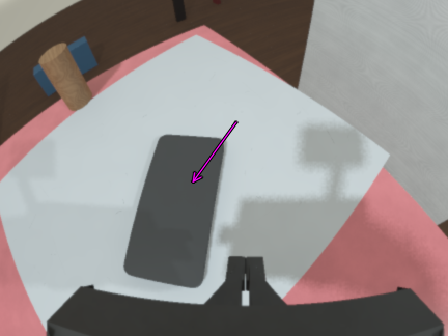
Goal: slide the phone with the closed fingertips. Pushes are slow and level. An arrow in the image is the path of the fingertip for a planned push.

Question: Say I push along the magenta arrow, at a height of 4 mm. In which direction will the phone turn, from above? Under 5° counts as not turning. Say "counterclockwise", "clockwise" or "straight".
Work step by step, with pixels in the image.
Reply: The push goes from (236, 122) to (193, 181).
In the image, it goes mostly down.
The center of mass is at (176, 203).
The push's line passes through the center of mass.
Pushing down, through the center of mass, slides it with almost no turn.
Answer: straight
